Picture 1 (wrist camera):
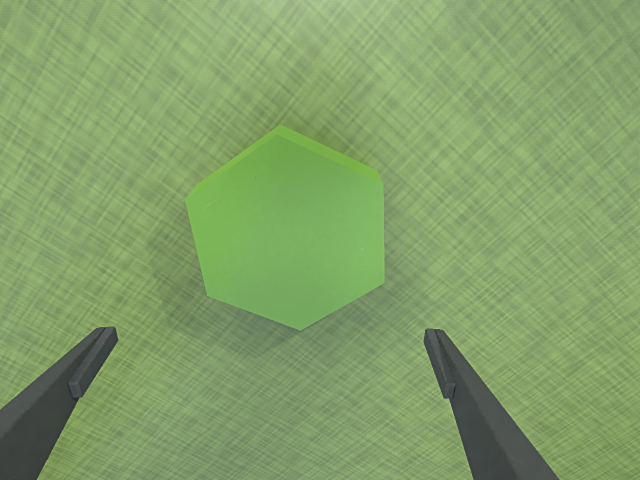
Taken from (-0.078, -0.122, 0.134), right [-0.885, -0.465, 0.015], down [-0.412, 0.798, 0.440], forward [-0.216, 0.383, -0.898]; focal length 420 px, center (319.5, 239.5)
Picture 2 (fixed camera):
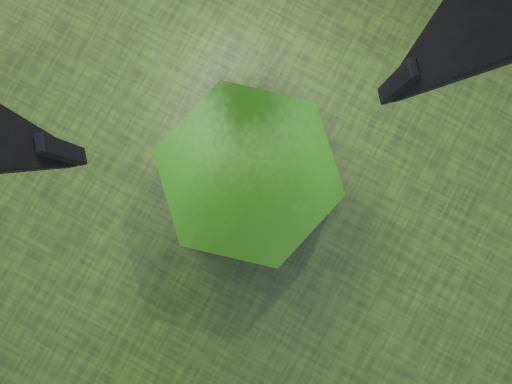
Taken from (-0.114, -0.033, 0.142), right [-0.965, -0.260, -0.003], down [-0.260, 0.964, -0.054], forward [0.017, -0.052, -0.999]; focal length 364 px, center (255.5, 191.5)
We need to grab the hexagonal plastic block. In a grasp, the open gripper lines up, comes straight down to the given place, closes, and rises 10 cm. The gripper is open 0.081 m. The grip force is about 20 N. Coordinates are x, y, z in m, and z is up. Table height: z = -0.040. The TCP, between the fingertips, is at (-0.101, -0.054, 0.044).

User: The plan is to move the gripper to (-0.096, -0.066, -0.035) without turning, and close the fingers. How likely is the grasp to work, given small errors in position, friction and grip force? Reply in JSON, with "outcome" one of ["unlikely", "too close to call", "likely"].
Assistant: {"outcome": "too close to call"}

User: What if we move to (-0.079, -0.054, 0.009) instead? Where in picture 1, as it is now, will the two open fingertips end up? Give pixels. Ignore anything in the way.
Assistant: (95, 238) and (342, 241)

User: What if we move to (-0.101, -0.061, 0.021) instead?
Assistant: (156, 266) and (420, 269)

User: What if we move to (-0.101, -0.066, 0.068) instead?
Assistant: (86, 362) and (486, 364)

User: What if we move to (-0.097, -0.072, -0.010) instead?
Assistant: (181, 196) and (405, 199)
